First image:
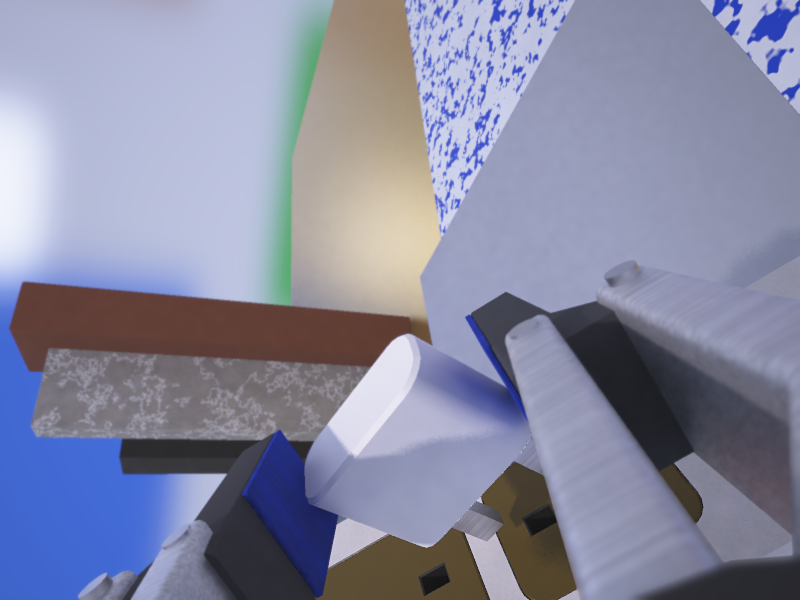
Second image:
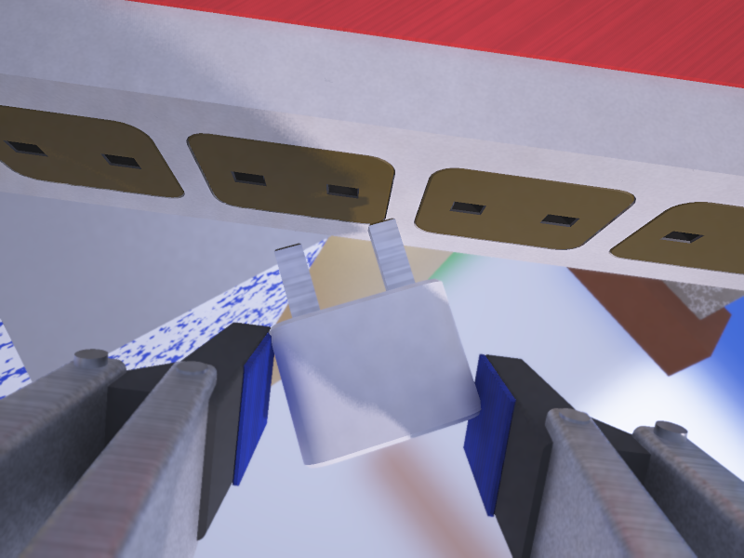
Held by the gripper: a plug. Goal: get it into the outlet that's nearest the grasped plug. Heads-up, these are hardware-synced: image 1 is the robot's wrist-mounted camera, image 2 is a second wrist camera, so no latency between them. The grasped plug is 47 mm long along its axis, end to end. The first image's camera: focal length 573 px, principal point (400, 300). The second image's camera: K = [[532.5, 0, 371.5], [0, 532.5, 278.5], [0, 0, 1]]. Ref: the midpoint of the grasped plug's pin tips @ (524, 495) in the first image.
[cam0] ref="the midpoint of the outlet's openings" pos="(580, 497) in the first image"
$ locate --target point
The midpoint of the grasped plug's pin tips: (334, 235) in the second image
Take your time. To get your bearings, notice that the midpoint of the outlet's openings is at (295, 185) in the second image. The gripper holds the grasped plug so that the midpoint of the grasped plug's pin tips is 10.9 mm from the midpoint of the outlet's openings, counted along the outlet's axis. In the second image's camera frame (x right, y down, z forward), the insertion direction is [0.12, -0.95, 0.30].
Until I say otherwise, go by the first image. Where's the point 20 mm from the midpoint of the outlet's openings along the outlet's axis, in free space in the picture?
(553, 453)

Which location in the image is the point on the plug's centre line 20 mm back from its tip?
(458, 464)

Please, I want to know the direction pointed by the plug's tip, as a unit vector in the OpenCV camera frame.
[0.80, 0.46, 0.38]

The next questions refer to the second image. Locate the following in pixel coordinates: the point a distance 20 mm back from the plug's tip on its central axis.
(359, 318)

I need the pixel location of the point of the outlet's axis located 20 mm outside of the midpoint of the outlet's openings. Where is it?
(281, 265)

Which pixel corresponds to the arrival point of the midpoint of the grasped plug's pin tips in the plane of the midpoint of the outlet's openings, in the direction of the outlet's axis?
(341, 192)

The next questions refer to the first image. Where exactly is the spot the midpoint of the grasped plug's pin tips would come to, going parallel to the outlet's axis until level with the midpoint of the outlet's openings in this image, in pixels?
(540, 517)

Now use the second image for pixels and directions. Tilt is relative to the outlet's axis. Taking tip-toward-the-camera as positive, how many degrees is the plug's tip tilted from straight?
5 degrees

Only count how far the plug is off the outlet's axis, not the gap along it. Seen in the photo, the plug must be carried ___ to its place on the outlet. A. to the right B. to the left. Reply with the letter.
B

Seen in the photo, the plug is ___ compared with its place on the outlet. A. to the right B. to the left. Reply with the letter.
A

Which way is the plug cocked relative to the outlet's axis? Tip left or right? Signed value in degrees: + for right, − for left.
-24

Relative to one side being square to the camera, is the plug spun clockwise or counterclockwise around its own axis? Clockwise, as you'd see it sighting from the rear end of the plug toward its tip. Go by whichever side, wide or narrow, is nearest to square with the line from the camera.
Clockwise
